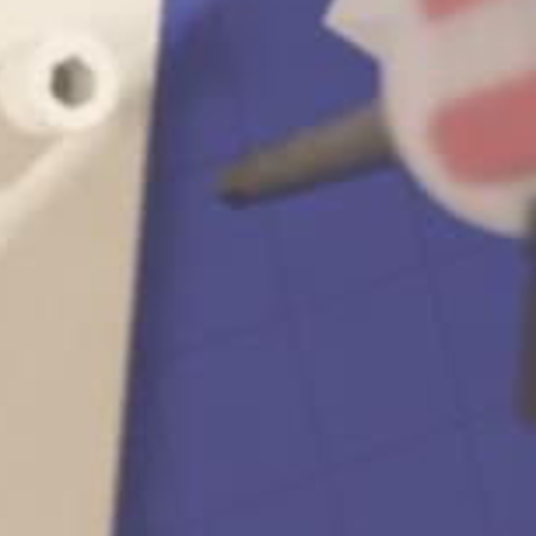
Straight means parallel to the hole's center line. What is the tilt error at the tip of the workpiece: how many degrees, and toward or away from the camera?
15.9° away from the camera
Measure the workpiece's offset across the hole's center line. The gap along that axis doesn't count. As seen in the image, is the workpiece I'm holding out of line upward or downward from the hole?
downward
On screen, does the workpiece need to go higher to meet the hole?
Yes
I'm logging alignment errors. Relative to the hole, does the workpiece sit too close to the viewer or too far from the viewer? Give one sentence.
It sits too far from the viewer.
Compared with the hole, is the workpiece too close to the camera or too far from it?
Too far
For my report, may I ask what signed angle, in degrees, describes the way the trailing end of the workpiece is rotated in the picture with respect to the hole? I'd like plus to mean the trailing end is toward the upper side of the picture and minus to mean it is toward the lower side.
+4.8°
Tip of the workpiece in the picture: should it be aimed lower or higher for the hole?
higher
